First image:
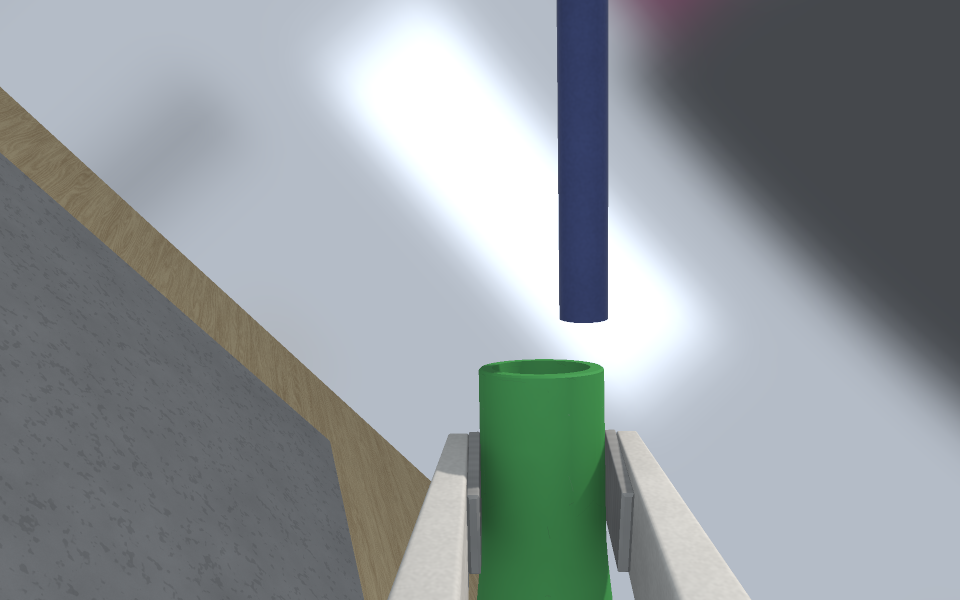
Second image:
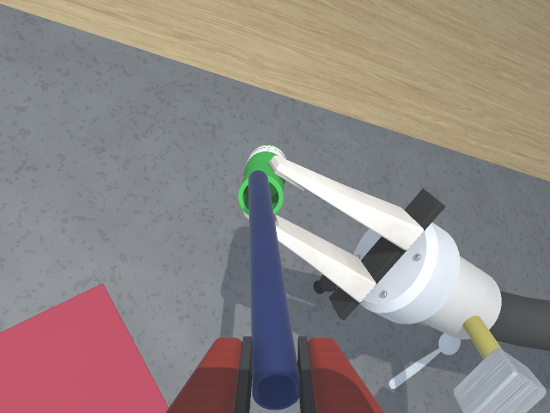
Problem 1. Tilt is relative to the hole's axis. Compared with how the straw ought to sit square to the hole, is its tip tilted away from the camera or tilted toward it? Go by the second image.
Toward it
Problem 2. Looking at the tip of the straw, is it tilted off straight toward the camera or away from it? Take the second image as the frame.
Toward
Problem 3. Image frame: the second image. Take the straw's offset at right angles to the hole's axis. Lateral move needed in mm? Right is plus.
3.3 mm
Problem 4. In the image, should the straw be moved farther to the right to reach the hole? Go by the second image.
Yes
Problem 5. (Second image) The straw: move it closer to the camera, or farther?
Farther
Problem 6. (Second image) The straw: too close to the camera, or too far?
Too close
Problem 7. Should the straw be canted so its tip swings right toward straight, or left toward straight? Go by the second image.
Right
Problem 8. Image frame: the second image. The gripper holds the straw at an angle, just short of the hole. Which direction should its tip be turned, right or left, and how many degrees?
Right, 6 degrees
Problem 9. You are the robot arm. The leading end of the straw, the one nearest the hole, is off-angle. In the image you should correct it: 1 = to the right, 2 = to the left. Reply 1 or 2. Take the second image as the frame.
1
